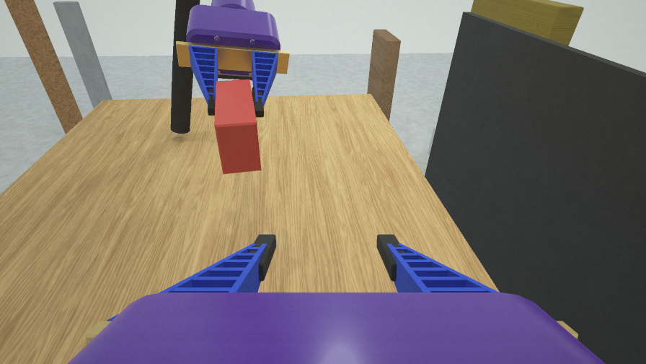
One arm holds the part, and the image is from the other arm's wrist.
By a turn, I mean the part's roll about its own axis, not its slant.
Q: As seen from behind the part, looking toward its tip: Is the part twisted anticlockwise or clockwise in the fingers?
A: clockwise

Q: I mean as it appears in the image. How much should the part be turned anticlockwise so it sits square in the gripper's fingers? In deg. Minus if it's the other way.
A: -7

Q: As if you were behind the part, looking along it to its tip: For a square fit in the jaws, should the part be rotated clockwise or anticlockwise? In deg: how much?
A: 7° anticlockwise

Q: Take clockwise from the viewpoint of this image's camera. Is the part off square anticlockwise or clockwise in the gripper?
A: anticlockwise
